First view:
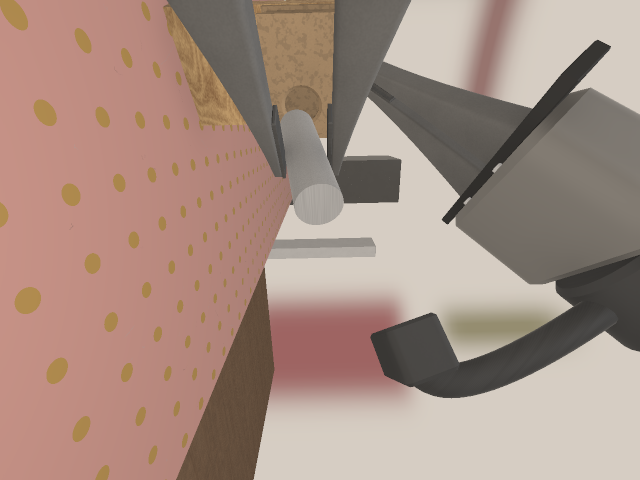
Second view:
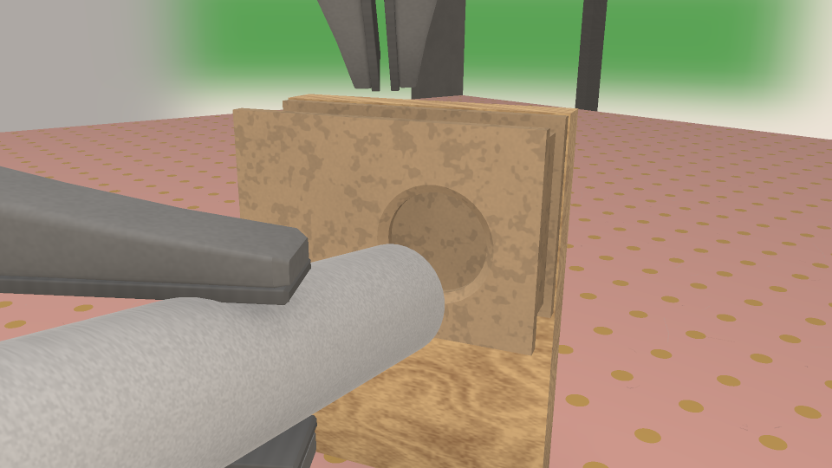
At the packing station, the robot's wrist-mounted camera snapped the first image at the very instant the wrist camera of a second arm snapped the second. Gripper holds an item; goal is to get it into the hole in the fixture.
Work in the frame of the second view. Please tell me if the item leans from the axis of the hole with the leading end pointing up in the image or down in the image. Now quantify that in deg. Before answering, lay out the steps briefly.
Leading end at (393, 299)
50 mm back along its center line: (195, 382)
If it were straight, that would be at (223, 451)
The difference has a component of 59.0 px up in the image
At about 7.44 px/mm, that's 59.0 / 7.44 = 7.9 mm
Its rear end leans asin(7.9 / 50) = 9° that way, so its leading end points down in the image
Answer: down, 9°
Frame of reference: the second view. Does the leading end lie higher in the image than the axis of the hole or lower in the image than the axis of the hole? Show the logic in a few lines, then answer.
Leading end at (393, 299), hole at (433, 245)
Gap along the axis ≈ 25.2 mm
Pushed straight in, it lands at (439, 257)
Its miss has a component of 11.3 px down in the image
Scale that way ≈ 4.36 px/mm
Offset = 11.3 / 4.36 = 2.6 mm
Answer: lower
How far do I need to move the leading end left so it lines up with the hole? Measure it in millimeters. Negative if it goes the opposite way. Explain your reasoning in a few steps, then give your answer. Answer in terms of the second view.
Leading end at (393, 299), hole at (433, 245)
Gap along the axis ≈ 25.2 mm
Pushed straight in, it lands at (439, 257)
Its miss has a component of 6.5 px right
Scale that way ≈ 4.35 px/mm
Offset = 6.5 / 4.35 = 1.5 mm
Answer: 1.5
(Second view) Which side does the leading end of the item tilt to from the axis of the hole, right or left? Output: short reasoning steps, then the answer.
Leading end at (393, 299)
50 mm back along its center line: (195, 382)
If it were straight, that would be at (223, 451)
The difference has a component of 28.0 px left
At about 7.13 px/mm, that's 28.0 / 7.13 = 3.9 mm
Its rear end leans asin(3.9 / 50) = 4° that way, so its leading end points right
Answer: right
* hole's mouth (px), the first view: (301, 106)
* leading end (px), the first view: (296, 126)
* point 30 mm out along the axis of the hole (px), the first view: (300, 128)
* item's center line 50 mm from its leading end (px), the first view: (308, 166)
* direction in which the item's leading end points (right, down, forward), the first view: [-0.17, -0.67, 0.72]
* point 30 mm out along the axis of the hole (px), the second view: (374, 294)
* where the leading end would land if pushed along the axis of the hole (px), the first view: (298, 109)
